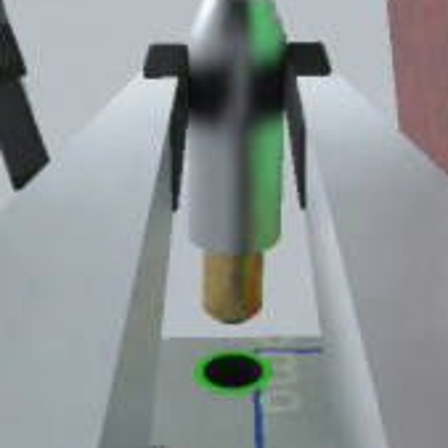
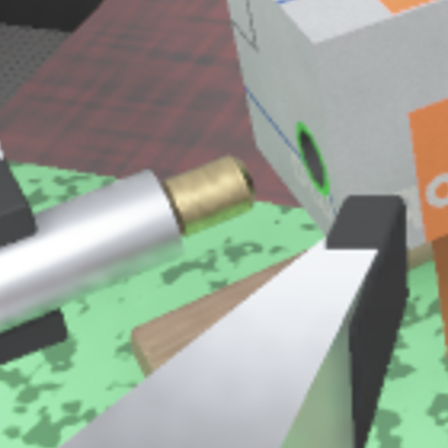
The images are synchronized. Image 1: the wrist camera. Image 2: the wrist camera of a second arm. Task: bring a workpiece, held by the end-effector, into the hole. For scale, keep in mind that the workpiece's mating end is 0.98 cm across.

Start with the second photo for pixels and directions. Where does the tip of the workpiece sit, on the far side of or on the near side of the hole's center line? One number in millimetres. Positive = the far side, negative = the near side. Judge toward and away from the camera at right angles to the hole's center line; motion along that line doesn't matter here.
0.6
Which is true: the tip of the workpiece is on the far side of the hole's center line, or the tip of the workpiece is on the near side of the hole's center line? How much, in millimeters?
far side, 0.6 mm
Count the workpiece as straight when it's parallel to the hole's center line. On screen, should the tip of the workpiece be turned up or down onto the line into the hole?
down
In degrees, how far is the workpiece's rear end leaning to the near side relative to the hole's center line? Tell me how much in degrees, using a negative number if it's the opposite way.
-1
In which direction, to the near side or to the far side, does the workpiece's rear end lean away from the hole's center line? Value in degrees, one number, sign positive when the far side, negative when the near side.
1
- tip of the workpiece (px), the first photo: [231, 313]
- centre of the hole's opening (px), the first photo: [233, 371]
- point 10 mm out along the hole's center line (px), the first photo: [232, 316]
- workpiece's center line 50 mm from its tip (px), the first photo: [238, 15]
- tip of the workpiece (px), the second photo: [247, 179]
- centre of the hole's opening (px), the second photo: [312, 159]
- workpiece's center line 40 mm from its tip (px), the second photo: [3, 278]
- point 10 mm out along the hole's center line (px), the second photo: [255, 180]
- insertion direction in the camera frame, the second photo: [0.86, -0.33, 0.39]
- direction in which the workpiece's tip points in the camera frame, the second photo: [0.86, -0.36, 0.37]
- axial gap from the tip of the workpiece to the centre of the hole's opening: 10.9 mm
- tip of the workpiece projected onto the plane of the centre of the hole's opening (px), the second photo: [310, 156]
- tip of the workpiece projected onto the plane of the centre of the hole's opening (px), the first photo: [232, 373]
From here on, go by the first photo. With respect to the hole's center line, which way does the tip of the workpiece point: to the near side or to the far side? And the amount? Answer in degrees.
0 deg
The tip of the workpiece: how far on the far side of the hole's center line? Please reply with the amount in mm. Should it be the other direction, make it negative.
-0.8
